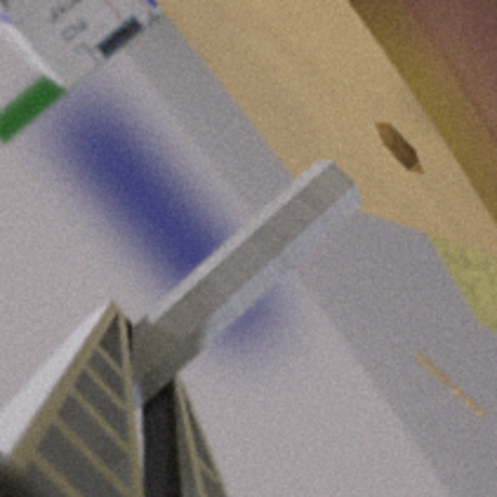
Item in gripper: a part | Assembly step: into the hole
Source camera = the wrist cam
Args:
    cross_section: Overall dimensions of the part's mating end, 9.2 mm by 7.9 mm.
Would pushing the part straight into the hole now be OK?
Not yet. Tilt the part's tail end 2 degrees toward the top of the picture and 6 degrees to the far side, pivoting on its tip. Twist it 2 degrees counterclockwise, as seen from its tail end. Move the part 1.7 mm toward the bottom of the picture and 2.2 mm to the near side. Then guide it straight in.
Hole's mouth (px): [399, 147]
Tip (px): [340, 181]
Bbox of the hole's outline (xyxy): [375, 121, 423, 173]
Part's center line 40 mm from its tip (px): [136, 366]
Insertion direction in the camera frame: [0.76, -0.64, -0.07]
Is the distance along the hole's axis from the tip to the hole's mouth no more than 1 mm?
No
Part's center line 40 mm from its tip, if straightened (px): [130, 358]
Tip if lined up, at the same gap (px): [351, 188]
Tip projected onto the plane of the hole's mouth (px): [387, 141]
